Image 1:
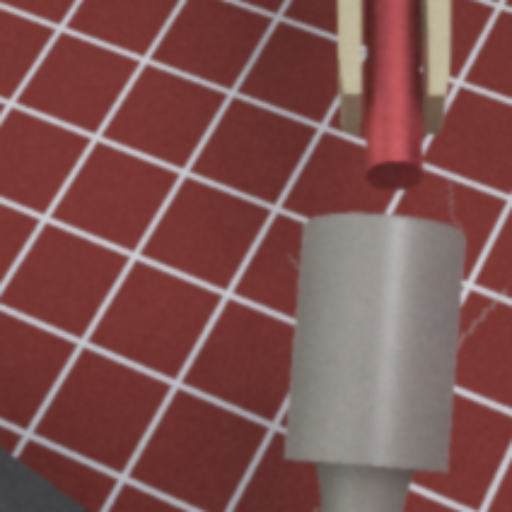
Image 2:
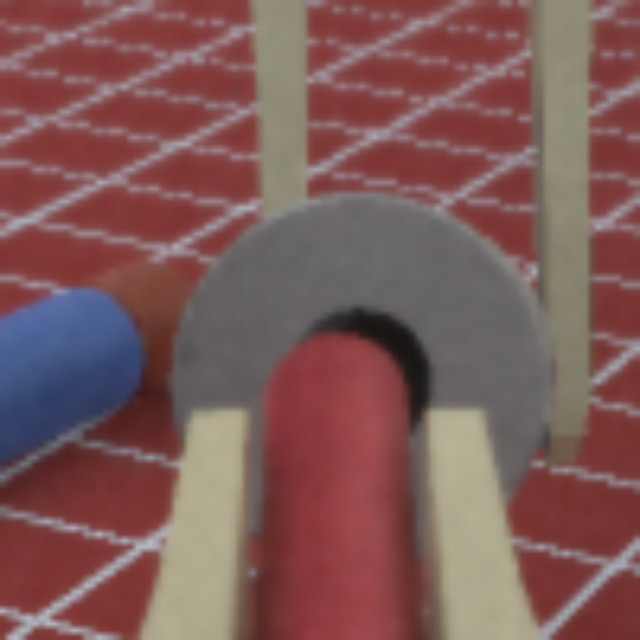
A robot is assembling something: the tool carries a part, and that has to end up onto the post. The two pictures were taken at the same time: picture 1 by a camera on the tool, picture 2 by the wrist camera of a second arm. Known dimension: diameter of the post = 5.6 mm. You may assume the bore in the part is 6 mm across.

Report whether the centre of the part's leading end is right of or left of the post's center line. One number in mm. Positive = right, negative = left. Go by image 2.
0.9
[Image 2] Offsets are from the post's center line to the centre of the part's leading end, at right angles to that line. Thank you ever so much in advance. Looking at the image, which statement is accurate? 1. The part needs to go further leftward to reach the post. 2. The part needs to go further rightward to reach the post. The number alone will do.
1
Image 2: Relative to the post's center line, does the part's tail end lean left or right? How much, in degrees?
right, 4 degrees
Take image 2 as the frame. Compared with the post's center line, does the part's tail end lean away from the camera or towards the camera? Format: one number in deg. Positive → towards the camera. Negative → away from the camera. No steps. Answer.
-18
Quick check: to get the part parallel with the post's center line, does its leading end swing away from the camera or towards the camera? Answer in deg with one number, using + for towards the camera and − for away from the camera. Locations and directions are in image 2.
-18
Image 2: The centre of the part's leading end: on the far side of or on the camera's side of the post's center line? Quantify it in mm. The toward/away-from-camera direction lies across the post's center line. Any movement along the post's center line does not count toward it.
far side, 1.0 mm
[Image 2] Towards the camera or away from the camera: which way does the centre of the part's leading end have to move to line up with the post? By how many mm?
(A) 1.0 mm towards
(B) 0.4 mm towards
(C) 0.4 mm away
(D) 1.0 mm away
A
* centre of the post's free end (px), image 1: (394, 176)
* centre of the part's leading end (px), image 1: (384, 230)
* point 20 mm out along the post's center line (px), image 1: (395, 366)
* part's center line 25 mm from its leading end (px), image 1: (363, 488)
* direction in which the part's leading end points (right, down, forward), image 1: [0.08, -1.00, 0.02]
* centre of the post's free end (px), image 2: (336, 401)
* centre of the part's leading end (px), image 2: (359, 381)
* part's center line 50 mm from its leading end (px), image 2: (420, 363)
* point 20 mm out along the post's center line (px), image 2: (335, 254)
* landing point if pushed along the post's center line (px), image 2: (360, 425)
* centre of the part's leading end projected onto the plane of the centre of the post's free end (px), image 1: (384, 181)
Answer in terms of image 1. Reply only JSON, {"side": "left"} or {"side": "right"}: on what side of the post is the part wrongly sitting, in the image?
{"side": "left"}
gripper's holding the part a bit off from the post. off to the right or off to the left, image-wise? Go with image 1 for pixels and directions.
to the left
